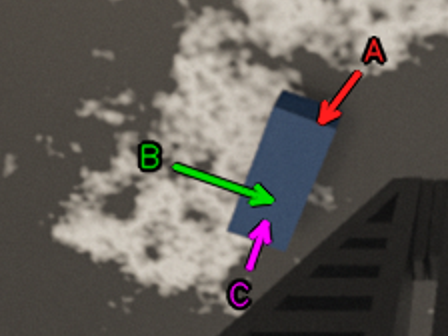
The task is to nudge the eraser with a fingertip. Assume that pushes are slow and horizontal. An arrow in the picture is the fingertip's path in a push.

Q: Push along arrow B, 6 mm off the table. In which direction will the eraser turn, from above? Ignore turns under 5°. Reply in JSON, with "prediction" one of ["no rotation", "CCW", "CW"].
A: {"prediction": "CCW"}
